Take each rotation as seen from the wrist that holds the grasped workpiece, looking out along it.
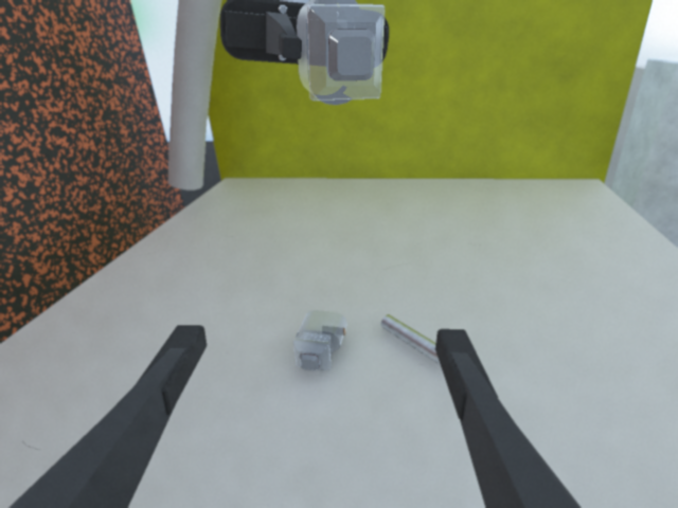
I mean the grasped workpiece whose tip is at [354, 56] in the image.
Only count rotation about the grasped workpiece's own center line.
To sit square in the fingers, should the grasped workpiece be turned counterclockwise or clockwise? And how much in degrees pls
counterclockwise, 5°
